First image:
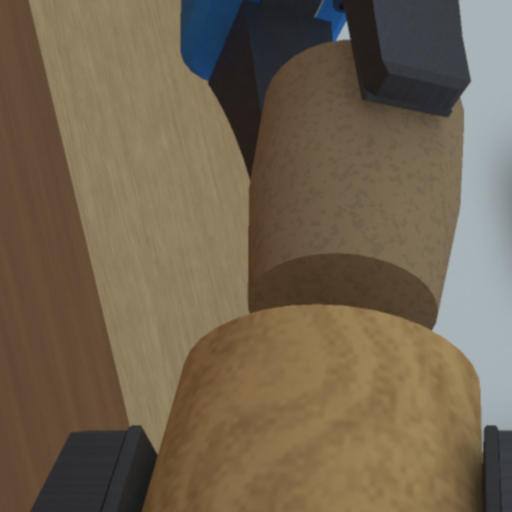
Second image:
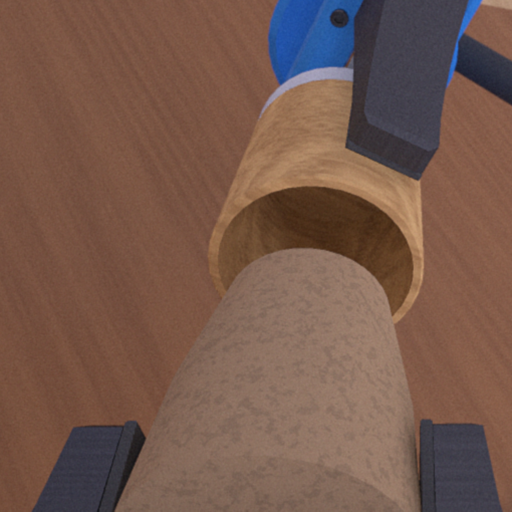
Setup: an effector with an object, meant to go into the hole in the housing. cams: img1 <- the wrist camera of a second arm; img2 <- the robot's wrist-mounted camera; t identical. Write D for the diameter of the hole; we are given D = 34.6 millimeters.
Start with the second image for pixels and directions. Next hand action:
It's lined up and straight, so slide it straight in.
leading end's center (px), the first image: (343, 311)
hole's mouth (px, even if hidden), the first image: (334, 388)
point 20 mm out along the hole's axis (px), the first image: (349, 264)
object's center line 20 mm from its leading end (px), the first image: (355, 204)
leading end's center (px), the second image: (308, 314)
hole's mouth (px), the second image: (316, 269)
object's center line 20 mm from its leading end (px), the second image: (291, 414)
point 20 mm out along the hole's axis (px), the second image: (302, 351)
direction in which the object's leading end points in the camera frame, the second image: [0.00, -0.49, 0.87]
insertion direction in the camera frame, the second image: [0.00, -0.48, 0.88]
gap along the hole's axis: 12 mm
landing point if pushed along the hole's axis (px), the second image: (316, 269)
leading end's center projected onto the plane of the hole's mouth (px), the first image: (334, 388)
